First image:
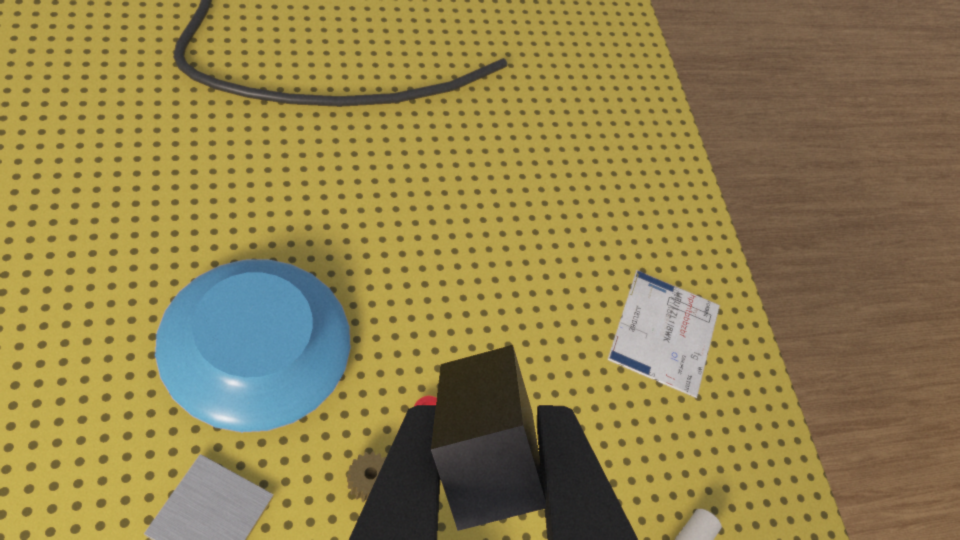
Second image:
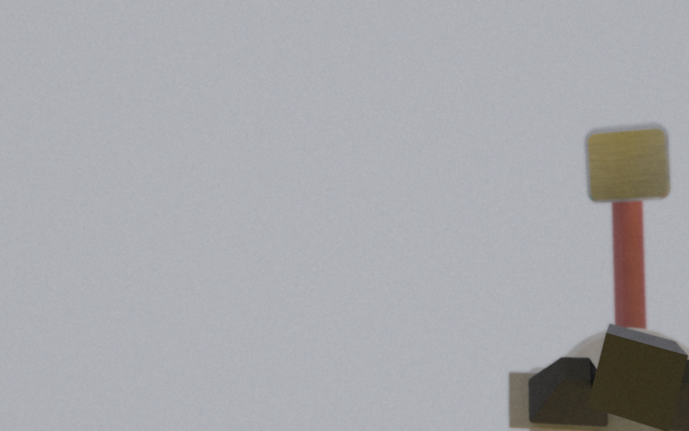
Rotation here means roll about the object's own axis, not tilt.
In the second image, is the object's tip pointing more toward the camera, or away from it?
Toward
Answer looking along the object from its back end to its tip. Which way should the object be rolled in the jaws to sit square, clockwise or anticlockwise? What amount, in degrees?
Clockwise, 16°
